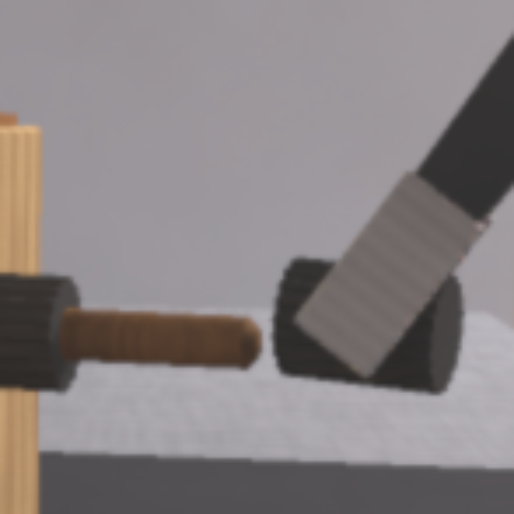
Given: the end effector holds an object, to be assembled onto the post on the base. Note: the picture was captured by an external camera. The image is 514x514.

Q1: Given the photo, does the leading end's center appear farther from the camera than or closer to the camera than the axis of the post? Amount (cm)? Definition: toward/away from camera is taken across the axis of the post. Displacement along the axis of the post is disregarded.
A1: Hard to tell from this view: probably between 0.70 cm closer and 0.30 cm farther. A closer look or another angle would help.
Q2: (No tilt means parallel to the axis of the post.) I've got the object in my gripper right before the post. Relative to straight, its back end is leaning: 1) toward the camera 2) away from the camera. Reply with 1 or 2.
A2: 1
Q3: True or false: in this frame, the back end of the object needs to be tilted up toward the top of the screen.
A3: True
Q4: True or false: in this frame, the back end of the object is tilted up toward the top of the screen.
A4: False
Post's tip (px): (259, 343)
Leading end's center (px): (291, 316)
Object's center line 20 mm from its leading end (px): (430, 333)
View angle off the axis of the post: 78 deg
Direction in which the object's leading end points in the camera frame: [-0.95, -0.13, 0.29]
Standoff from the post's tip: 0.49 cm
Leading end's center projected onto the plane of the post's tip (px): (256, 315)
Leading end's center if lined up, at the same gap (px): (294, 345)
